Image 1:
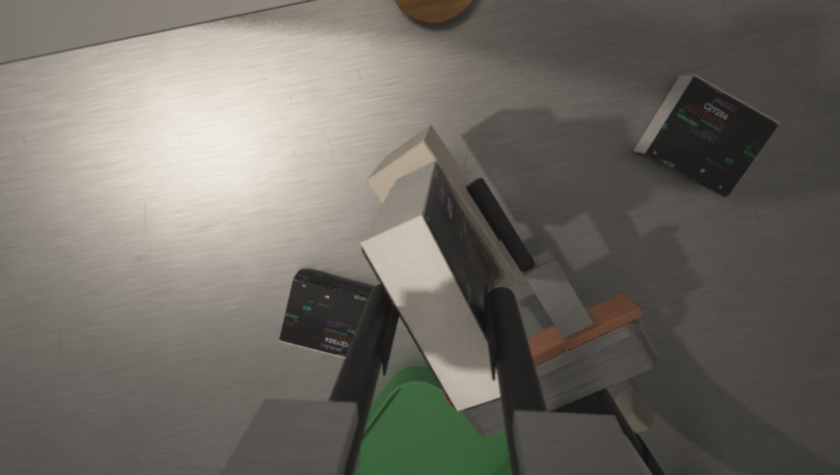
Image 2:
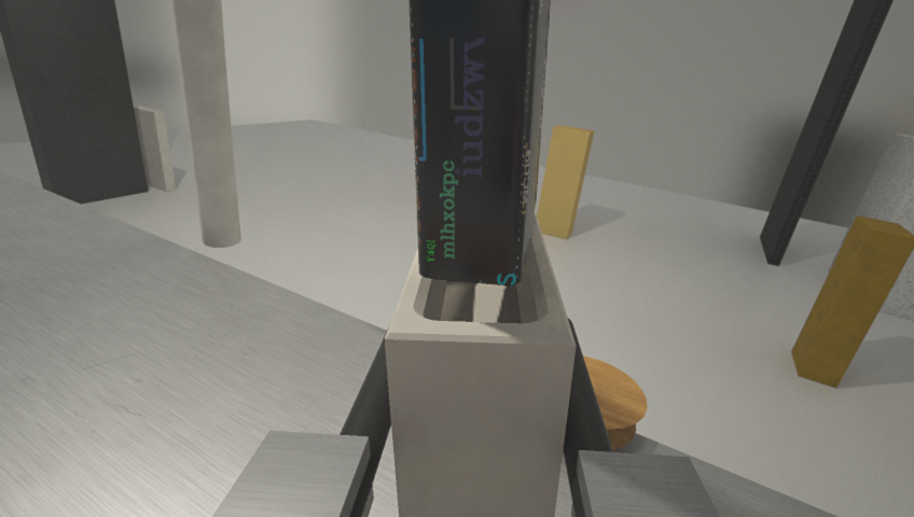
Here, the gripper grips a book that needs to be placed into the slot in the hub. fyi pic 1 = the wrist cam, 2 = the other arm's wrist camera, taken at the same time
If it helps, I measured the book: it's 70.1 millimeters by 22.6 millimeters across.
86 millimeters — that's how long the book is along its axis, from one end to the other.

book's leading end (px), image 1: [446, 231]
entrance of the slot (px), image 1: [448, 236]
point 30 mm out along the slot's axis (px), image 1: [447, 260]
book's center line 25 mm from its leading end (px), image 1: [445, 250]
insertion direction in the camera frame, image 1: [0.07, -0.36, 0.93]
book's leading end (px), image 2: [490, 227]
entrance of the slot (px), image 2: [482, 248]
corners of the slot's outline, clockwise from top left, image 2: [448, 207], [518, 209], [540, 318], [420, 315]
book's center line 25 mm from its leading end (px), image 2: [492, 136]
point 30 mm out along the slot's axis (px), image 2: [484, 137]
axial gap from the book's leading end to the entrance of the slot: 4.5 mm
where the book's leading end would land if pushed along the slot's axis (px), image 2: [489, 242]
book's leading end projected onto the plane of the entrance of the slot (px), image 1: [446, 228]
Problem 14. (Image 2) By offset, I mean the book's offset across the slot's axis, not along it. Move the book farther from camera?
No
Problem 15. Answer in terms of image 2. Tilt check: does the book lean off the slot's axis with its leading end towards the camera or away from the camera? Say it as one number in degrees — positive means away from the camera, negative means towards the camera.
-1
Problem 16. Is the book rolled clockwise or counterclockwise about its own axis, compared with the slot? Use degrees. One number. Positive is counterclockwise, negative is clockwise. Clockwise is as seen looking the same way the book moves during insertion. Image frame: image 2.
-8
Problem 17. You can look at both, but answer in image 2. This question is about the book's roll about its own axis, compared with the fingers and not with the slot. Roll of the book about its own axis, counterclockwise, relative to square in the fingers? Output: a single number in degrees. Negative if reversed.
26
